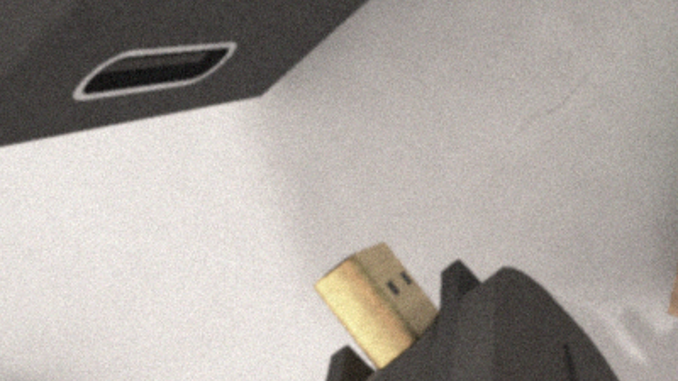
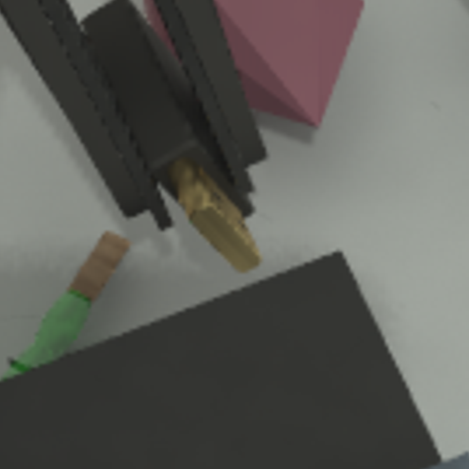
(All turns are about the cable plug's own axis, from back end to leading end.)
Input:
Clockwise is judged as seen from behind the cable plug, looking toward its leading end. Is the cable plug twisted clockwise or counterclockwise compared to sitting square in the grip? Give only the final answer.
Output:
Clockwise
